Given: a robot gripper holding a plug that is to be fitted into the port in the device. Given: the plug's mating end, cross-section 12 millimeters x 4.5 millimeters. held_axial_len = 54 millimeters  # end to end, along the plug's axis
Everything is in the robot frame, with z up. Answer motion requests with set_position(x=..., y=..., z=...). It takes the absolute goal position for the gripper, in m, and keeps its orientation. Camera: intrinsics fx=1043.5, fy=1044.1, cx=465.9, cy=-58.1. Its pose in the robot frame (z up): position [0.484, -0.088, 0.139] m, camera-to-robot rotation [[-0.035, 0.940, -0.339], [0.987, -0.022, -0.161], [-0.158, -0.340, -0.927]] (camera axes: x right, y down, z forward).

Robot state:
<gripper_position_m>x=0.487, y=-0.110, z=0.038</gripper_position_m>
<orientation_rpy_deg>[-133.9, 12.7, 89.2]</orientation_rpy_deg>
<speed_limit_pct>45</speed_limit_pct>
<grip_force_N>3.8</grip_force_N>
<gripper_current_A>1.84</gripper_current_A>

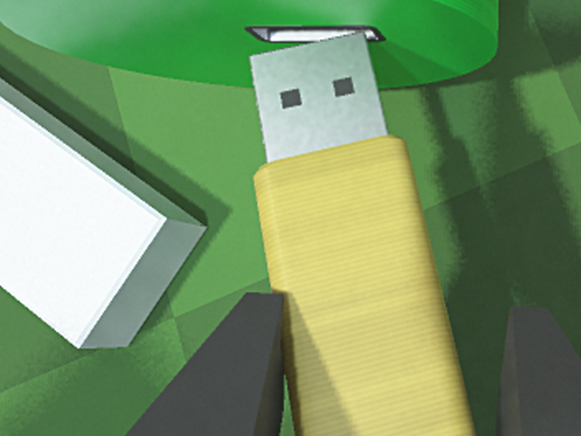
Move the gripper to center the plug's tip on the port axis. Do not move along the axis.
set_position(x=0.487, y=-0.110, z=0.037)
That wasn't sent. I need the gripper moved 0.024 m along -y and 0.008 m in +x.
set_position(x=0.495, y=-0.134, z=0.038)
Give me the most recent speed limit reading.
45%
